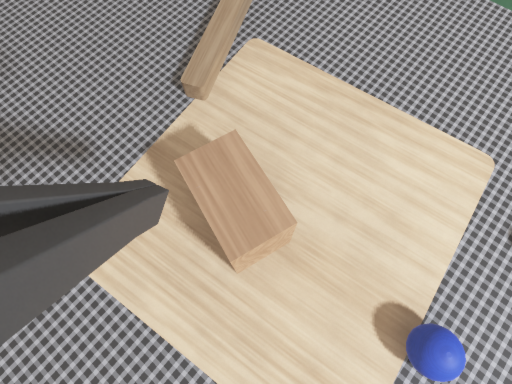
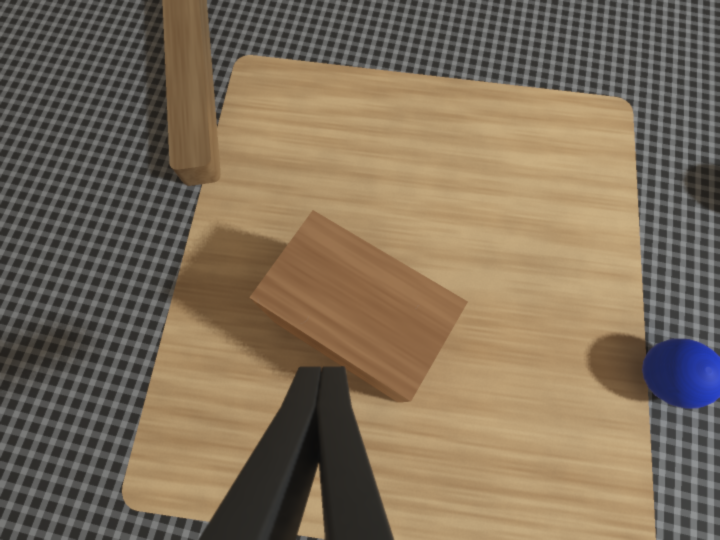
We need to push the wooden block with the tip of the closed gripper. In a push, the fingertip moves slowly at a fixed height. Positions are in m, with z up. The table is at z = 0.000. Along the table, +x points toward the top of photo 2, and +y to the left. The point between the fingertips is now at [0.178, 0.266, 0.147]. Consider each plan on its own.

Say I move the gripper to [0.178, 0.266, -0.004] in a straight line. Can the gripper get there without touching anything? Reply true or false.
false

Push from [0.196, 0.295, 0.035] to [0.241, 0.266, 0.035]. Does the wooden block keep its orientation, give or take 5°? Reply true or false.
false

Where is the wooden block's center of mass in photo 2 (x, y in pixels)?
[358, 313]

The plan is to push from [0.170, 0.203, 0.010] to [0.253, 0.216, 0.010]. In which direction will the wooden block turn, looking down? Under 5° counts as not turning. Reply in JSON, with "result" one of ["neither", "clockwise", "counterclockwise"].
{"result": "counterclockwise"}

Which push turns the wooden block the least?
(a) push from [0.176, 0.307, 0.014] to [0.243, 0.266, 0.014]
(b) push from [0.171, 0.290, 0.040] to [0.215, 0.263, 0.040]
(b)

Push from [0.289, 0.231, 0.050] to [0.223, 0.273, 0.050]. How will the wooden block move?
It slides, and turns counterclockwise by about 40° (seen from above).

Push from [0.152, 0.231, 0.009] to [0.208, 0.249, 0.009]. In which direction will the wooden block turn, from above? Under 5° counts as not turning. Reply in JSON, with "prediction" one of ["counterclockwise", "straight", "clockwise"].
{"prediction": "counterclockwise"}
